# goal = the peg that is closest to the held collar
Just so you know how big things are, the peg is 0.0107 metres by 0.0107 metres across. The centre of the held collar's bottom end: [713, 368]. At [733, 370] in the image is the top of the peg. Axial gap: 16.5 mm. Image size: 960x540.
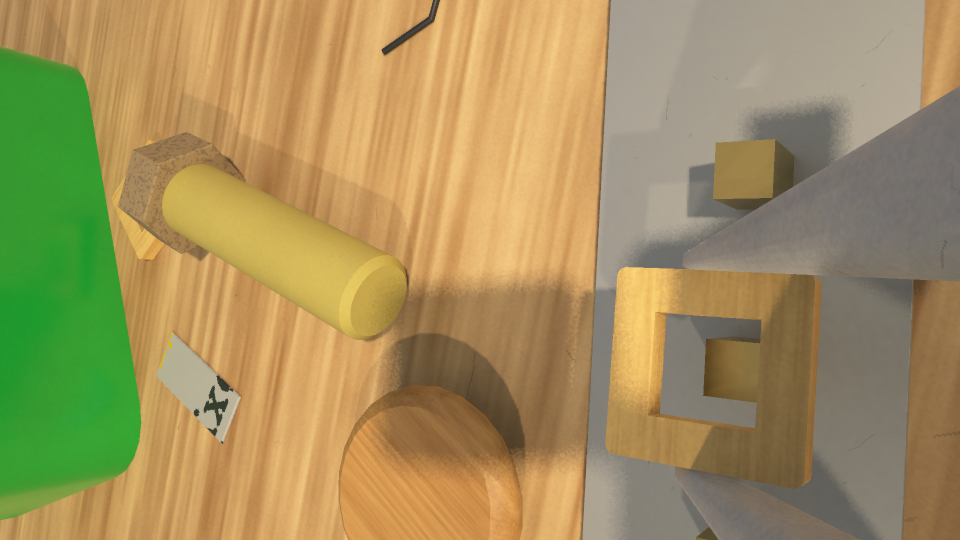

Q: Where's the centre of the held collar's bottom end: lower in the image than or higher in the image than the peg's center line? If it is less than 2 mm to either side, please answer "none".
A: none
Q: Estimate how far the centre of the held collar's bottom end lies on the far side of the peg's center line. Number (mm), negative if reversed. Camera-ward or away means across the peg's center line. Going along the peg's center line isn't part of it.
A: -1.3
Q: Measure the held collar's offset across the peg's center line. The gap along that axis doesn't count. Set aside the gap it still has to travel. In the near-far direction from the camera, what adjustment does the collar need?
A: Move it farther from the camera.
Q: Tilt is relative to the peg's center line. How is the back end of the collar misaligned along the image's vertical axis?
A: Tilted up
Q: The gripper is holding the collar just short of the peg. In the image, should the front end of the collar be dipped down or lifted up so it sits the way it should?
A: up
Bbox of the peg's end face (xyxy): [703, 338, 765, 403]
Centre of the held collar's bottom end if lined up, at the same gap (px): [706, 376]
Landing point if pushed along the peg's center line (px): [739, 363]
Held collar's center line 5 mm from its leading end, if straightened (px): [703, 370]
